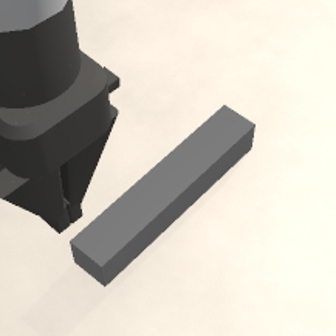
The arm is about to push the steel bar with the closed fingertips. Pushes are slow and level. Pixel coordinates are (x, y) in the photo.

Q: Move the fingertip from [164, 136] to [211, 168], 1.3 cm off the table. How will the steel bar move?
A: It slides, and turns clockwise by about 25° (seen from above).
